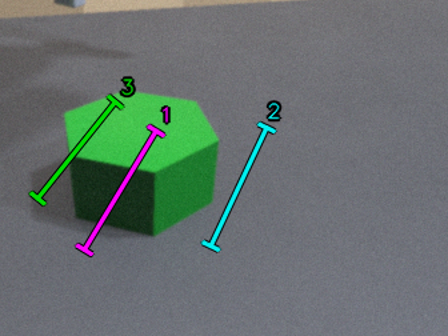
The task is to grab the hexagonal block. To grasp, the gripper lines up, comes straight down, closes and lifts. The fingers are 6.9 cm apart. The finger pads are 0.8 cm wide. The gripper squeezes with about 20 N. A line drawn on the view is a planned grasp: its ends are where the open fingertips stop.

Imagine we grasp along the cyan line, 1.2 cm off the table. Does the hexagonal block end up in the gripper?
No.
